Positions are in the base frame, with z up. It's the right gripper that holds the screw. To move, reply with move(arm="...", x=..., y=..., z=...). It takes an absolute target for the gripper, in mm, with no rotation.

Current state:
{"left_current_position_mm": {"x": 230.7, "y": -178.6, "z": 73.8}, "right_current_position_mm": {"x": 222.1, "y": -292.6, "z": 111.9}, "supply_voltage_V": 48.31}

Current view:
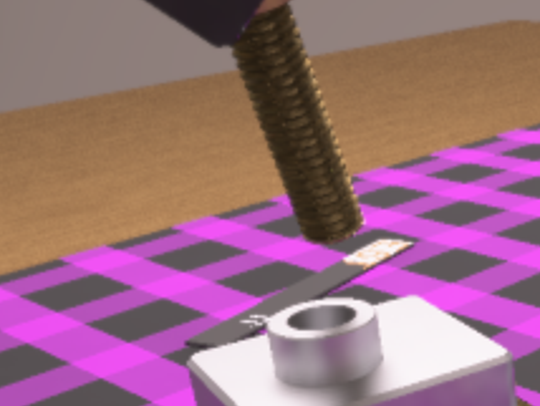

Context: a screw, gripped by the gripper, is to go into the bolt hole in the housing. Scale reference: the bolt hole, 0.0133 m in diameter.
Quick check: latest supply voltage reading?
48.31 V

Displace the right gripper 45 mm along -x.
move(arm="right", x=177.1, y=-292.6, z=111.9)
